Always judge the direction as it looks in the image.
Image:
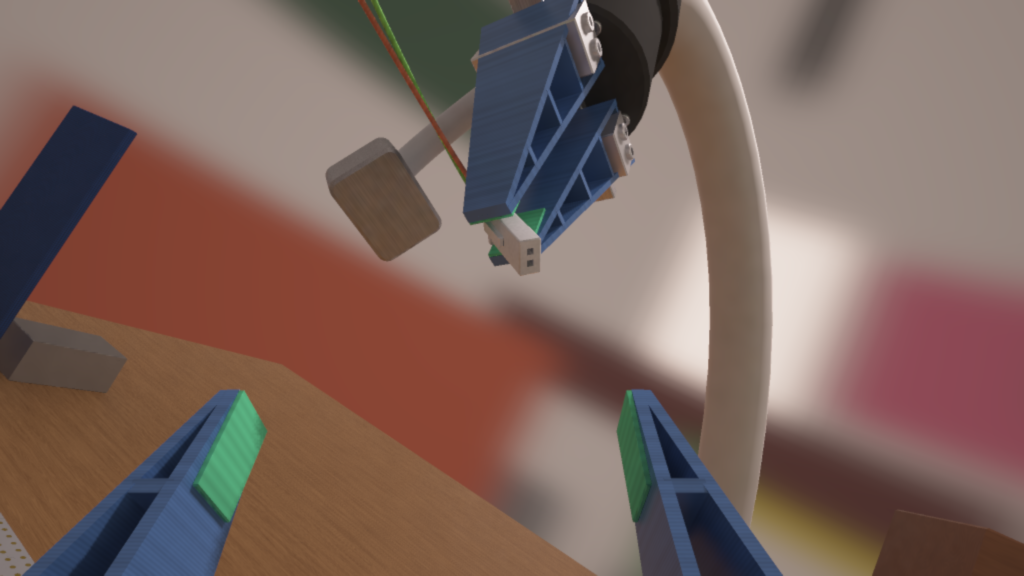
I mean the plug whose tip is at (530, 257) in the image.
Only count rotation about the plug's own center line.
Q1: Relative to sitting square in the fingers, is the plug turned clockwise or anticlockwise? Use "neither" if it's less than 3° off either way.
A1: Clockwise

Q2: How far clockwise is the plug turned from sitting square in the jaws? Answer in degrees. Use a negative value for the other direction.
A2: +25
